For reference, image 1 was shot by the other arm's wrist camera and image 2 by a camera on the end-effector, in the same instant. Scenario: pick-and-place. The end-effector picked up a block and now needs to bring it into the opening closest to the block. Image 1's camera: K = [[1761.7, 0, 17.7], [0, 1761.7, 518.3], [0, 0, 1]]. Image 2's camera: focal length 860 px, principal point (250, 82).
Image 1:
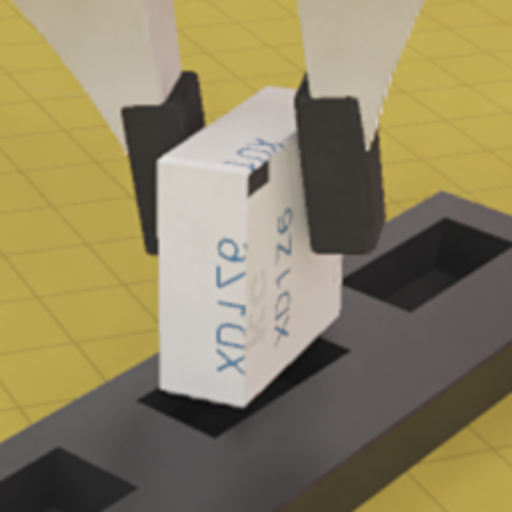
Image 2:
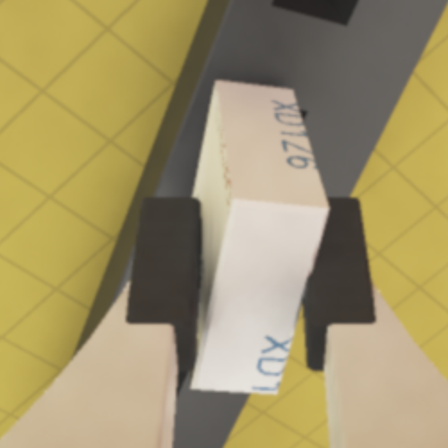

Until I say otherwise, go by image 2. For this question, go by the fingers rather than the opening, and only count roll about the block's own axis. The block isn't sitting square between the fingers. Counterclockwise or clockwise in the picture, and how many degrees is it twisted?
Clockwise, 11.1°
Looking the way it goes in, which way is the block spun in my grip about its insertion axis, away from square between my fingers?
Clockwise
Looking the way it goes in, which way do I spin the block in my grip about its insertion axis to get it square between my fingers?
Counterclockwise
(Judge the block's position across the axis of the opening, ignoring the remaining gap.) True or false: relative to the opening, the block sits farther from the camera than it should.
False
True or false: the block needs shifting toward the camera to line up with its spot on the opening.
False
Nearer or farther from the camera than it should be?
nearer
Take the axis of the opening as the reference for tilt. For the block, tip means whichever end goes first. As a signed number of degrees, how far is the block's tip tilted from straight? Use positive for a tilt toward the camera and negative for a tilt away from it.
-4.2°
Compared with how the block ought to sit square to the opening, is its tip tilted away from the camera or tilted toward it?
Away from the camera
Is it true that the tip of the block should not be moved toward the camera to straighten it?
No
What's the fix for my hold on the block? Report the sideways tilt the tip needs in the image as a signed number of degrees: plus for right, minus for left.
-6.1°
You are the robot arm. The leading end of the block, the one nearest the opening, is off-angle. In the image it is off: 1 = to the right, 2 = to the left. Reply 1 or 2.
1
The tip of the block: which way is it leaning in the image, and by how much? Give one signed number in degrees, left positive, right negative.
-6.1°
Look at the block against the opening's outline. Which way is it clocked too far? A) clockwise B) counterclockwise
B
